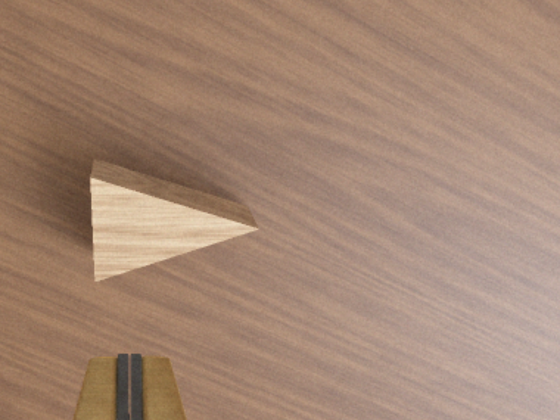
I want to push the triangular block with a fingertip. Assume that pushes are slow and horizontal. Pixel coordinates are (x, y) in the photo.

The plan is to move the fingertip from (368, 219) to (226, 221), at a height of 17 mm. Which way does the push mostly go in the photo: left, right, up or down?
left

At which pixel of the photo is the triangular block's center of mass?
(147, 218)

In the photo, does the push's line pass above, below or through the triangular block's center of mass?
Through it

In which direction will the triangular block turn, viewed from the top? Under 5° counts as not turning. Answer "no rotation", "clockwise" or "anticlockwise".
no rotation
